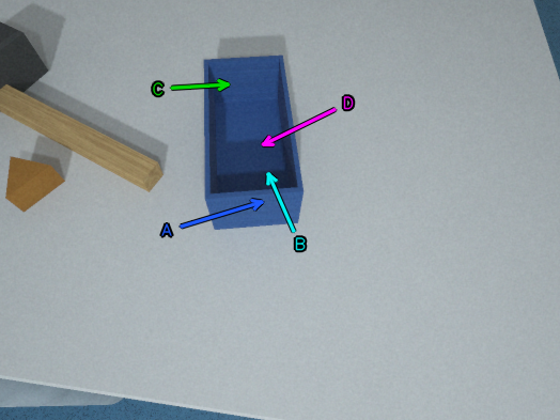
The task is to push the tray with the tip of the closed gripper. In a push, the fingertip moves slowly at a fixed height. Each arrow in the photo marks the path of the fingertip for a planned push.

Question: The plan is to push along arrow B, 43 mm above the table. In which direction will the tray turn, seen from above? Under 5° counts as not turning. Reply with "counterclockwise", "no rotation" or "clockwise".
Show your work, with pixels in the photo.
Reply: The push goes from (293, 230) to (268, 174).
In the photo, it goes mostly up.
The center of mass is at (250, 143). Projected to the push's height, it's at (249, 130).
The push's line passes through the center of mass.
Pushing up, through the center of mass, slides it with almost no turn.
Answer: no rotation
